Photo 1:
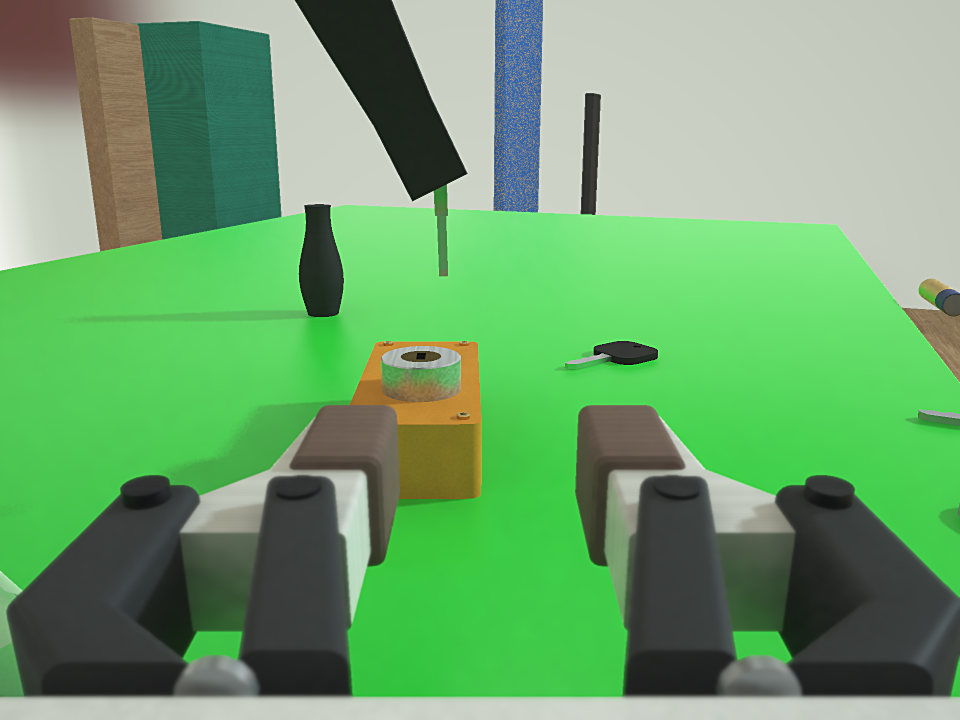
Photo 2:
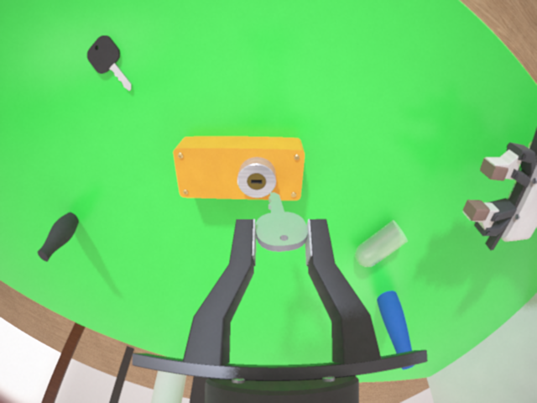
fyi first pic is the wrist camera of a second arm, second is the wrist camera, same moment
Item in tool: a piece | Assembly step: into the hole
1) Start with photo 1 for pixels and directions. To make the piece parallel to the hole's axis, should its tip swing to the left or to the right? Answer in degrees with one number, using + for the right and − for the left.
-2
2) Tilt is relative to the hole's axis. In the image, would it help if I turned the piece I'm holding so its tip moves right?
No
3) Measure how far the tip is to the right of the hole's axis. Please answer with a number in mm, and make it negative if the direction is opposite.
8
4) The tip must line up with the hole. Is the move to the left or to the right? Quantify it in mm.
8 mm left
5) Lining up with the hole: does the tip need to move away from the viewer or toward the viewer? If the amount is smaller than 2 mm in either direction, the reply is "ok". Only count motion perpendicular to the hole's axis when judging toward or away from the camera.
away
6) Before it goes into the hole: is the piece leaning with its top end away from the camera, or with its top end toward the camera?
toward
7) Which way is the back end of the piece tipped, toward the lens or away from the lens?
Toward the lens
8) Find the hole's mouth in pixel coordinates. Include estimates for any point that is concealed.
(421, 356)
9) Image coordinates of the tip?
(443, 275)
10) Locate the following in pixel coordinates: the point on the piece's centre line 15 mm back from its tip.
(442, 227)
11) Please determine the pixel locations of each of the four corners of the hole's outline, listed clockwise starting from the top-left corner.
(417, 353), (426, 353), (425, 359), (415, 359)
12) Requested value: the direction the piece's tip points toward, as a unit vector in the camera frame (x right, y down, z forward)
[0.01, 0.91, 0.41]
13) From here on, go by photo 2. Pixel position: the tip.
(272, 194)
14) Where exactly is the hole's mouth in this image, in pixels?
(256, 181)
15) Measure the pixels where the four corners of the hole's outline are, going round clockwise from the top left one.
(250, 179), (262, 179), (262, 183), (250, 183)
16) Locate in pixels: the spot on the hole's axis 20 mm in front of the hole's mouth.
(255, 197)
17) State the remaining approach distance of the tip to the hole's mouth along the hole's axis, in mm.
29 mm
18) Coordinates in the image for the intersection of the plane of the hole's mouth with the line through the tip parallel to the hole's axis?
(271, 171)
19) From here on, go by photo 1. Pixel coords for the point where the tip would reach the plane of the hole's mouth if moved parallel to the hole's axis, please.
(444, 365)
